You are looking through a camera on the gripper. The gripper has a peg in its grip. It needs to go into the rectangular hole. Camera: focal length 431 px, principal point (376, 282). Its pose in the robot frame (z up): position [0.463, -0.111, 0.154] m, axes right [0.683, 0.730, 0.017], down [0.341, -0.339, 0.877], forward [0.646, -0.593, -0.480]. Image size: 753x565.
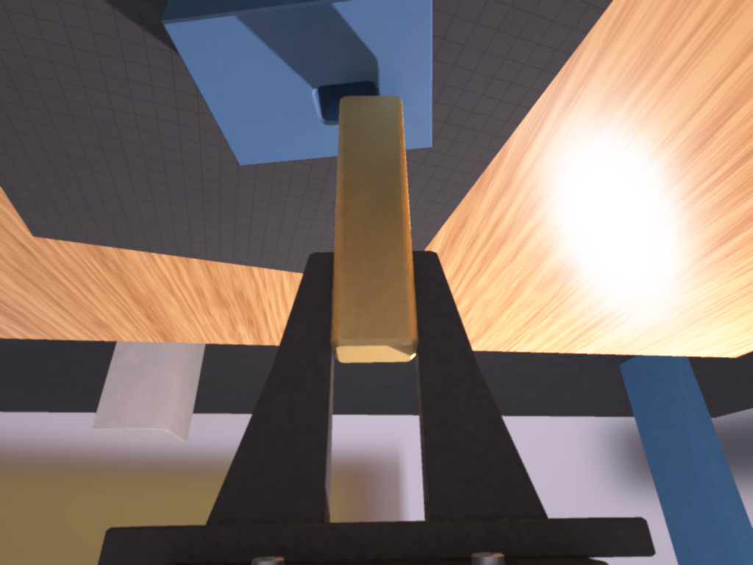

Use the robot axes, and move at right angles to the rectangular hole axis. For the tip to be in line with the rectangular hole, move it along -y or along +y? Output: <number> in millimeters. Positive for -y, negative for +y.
6.0
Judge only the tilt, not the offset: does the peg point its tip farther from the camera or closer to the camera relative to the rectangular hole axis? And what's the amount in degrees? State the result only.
0 deg
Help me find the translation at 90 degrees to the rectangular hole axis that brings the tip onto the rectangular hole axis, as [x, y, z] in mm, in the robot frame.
[-4.7, -6.0, 0.0]
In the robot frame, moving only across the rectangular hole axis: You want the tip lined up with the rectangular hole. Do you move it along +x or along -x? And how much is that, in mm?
-x, 4.7 mm
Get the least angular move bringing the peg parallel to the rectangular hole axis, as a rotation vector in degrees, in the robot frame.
[0, 0, 0]
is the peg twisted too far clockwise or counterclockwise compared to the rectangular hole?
clockwise
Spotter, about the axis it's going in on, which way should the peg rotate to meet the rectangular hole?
Counterclockwise
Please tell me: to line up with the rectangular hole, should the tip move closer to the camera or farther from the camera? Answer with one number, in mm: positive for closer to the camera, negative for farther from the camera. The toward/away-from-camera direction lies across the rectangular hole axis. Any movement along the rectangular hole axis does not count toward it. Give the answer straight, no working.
-1.0
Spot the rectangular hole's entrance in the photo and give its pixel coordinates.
(347, 104)
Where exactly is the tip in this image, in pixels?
(371, 111)
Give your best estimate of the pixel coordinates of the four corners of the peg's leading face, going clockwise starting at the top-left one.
(343, 97), (398, 96), (396, 125), (345, 125)
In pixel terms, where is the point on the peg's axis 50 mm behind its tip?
(373, 240)
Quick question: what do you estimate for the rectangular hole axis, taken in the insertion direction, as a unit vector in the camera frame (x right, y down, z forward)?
[-0.02, -0.88, 0.48]
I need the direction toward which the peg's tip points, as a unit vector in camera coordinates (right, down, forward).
[-0.02, -0.88, 0.48]
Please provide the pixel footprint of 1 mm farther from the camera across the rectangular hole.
2.6
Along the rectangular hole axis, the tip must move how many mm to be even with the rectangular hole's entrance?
4.6 mm
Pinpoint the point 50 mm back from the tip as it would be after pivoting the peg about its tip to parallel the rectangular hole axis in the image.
(373, 240)
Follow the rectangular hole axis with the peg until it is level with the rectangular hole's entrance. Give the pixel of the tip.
(370, 102)
